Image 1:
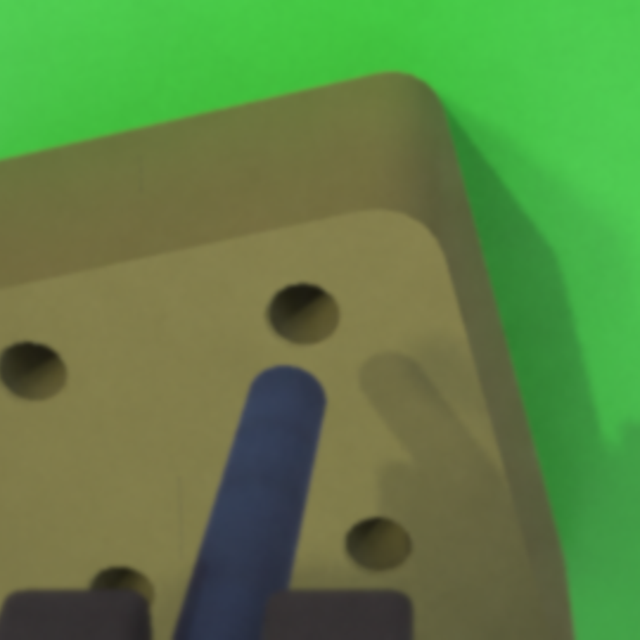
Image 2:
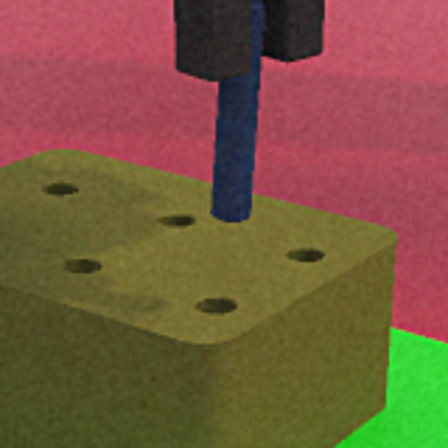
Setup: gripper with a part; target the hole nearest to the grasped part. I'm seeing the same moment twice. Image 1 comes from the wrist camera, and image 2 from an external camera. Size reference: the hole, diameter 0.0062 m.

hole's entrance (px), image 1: (303, 316)
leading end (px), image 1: (288, 396)
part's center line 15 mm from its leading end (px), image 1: (246, 558)
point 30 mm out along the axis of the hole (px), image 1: (245, 609)
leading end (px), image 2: (230, 216)
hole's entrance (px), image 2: (215, 304)
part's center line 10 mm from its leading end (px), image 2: (235, 148)
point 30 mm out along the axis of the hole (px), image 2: (220, 107)
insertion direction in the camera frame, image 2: [-0.02, 0.92, 0.38]
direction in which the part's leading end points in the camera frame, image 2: [-0.06, 0.93, 0.37]
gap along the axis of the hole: 15 mm
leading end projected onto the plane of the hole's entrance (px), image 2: (228, 313)
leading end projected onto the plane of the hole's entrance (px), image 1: (311, 280)
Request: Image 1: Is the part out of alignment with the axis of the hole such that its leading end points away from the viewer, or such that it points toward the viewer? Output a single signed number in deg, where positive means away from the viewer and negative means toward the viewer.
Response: 1
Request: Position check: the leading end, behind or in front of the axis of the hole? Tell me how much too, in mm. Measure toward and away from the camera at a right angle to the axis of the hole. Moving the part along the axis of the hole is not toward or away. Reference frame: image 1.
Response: 4 mm in front
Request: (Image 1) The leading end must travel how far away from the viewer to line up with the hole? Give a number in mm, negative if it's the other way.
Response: 4
